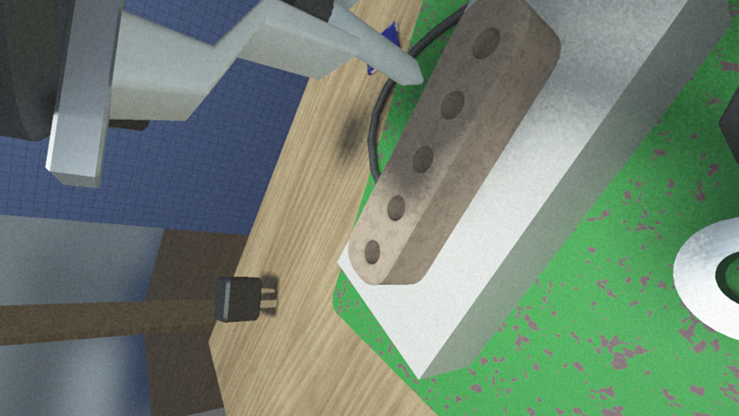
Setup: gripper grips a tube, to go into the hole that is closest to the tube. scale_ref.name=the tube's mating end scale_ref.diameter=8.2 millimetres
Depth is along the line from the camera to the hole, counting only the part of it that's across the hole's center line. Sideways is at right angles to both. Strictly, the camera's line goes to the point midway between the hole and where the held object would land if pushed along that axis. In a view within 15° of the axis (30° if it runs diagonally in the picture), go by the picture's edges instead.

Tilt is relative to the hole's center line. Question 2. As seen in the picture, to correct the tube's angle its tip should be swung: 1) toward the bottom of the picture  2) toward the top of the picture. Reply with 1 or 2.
2

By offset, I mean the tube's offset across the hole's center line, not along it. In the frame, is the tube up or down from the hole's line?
It's up from the line in the frame.

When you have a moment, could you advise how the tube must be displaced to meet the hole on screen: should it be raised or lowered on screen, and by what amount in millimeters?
Lowered, 2.1 mm

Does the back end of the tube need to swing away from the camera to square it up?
Yes

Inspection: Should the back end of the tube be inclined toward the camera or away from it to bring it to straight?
The back end should be inclined 6.5° away from the camera.

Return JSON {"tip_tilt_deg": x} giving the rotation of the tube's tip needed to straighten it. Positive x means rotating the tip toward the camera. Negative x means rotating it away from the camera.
{"tip_tilt_deg": 6.5}
